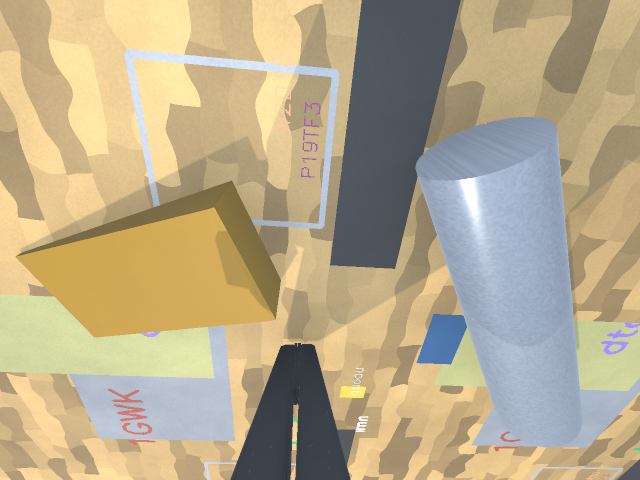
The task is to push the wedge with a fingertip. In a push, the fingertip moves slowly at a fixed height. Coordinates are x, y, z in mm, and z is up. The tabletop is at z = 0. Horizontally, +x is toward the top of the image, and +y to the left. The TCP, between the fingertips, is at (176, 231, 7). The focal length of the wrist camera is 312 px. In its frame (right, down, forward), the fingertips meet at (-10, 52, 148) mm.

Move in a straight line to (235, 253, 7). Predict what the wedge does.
It slides, and turns counterclockwise by about 30° (seen from above).
